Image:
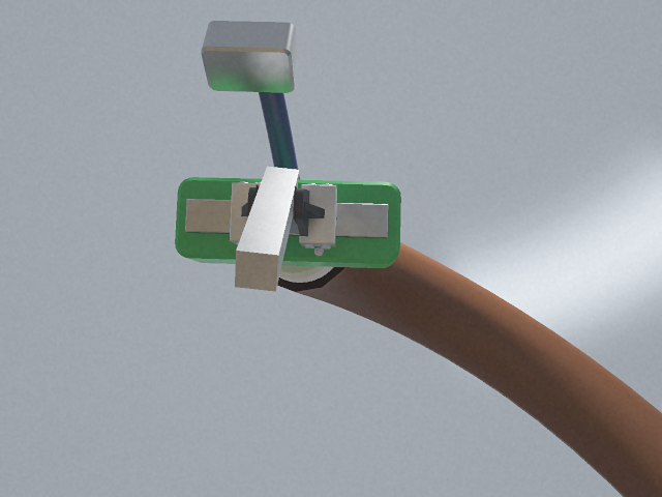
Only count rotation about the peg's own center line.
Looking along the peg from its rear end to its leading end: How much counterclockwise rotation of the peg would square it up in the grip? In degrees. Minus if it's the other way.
-5
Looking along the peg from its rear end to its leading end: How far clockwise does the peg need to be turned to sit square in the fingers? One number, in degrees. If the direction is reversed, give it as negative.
+5
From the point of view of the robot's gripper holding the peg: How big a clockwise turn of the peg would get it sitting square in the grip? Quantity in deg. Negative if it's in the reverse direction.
+5
